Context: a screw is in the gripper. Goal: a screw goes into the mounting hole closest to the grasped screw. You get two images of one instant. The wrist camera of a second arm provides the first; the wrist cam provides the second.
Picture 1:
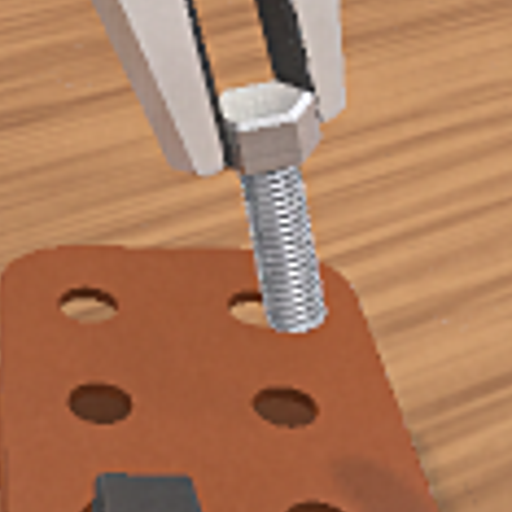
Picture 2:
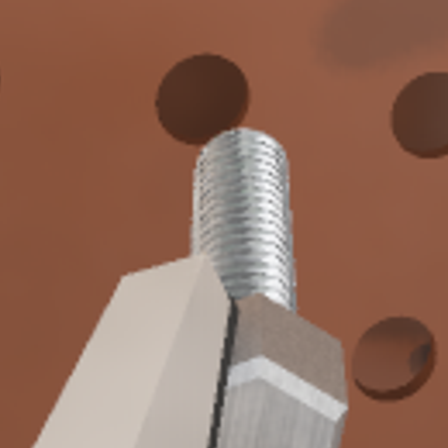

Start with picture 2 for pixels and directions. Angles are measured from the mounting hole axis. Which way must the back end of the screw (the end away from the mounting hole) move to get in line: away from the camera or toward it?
Toward it
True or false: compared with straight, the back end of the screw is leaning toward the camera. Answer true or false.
false
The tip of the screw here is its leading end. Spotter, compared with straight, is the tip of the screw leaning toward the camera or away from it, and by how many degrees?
Toward the camera, 10°
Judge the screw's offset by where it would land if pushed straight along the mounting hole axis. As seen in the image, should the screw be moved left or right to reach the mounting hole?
Left
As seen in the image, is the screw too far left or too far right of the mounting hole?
Too far right
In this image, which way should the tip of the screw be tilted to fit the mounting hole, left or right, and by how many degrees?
Left, 12 degrees
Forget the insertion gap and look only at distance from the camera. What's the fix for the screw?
Move it toward the camera.
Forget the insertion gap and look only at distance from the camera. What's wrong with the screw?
Too far from the camera.
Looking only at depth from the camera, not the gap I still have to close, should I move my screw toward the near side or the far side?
Toward the near side.
